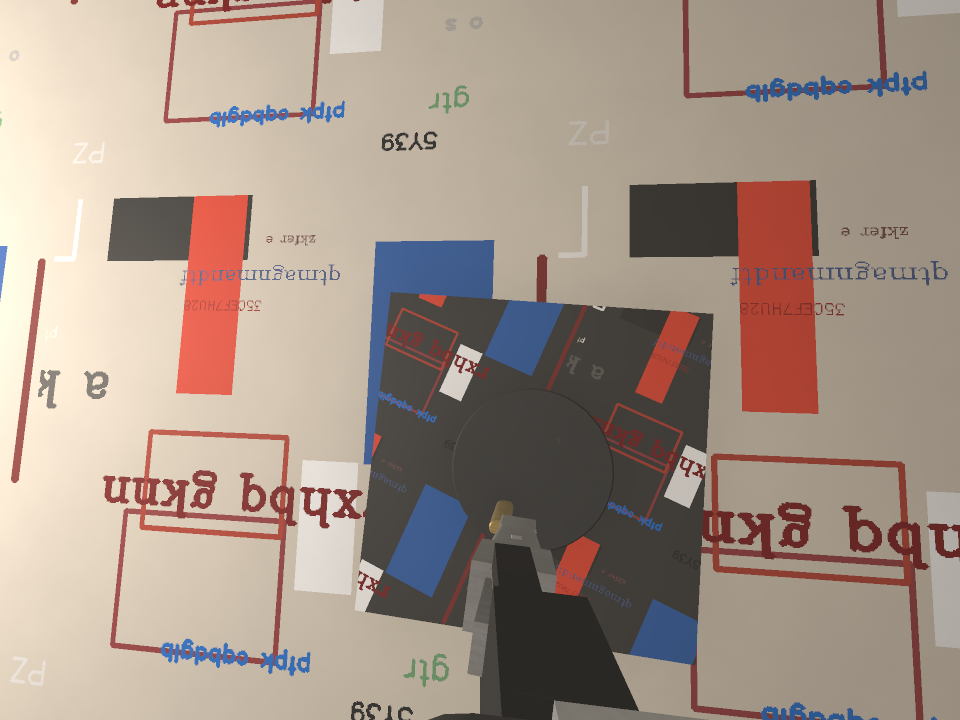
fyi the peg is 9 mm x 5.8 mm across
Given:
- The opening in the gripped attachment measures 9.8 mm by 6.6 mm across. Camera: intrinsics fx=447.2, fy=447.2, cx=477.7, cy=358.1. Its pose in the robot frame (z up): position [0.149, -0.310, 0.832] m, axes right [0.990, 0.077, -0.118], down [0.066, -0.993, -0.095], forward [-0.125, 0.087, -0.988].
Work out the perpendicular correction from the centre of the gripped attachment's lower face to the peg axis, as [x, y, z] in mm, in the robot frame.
[-7.9, 0.1, 0.0]

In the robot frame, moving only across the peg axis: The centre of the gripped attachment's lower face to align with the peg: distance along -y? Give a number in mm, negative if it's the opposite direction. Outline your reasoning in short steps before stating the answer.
Move right ≈ -7.8 mm, along [0.99, -0.12, 0.00]
Move farther from the camera ≈ 0.8 mm, along [-0.12, -0.99, 0.00]
y: -7.8 × -0.12 + 0.8 × -0.99 = 0.1 mm
Answer: -0.1

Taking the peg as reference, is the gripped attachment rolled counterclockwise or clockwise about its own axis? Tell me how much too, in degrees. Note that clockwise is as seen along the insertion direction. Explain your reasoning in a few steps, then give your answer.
Across its leading end, its midline runs from (500, 527) to (534, 533)
Matched to the peg, that would run from (500, 528) to (534, 532)
So it's rolled about 2° clockwise
Answer: 2 deg clockwise

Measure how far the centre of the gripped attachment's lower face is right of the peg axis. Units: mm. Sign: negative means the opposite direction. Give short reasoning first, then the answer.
Leading end at (517, 530), peg at (499, 528)
Gap along the axis ≈ 0.1 mm
Pushed straight on, it lands at (517, 530)
Its miss has a component of 18.3 px right
Scale that way ≈ 2.35 px/mm
Offset = 18.3 / 2.35 = 7.8 mm
Answer: 7.8

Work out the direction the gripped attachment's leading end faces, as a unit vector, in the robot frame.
[0.00, 0.00, -1.00]

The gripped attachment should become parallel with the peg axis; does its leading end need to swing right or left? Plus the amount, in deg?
0 deg

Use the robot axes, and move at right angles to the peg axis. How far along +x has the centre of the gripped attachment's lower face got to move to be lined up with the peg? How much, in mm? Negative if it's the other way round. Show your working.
Move right ≈ -7.8 mm, along [0.99, -0.12, 0.00]
Move farther from the camera ≈ 0.8 mm, along [-0.12, -0.99, 0.00]
x: -7.8 × 0.99 + 0.8 × -0.12 = -7.8 mm
Answer: -7.8
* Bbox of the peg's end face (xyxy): [490, 522, 508, 534]
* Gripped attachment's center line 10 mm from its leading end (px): (516, 537)
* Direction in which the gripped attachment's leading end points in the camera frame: [0.12, 0.10, 0.99]
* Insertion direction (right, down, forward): [0.12, 0.10, 0.99]
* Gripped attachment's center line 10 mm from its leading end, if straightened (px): (516, 537)
